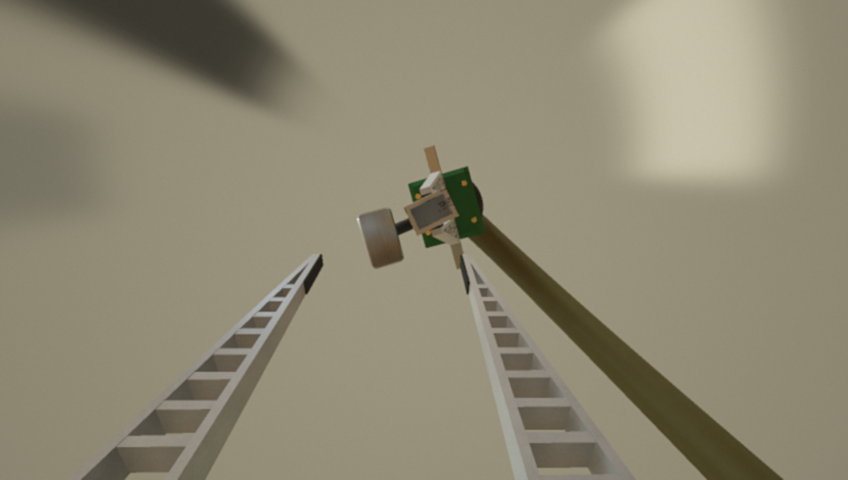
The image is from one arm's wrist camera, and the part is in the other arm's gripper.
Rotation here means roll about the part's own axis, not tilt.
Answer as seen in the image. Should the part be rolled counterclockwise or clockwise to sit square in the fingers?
clockwise
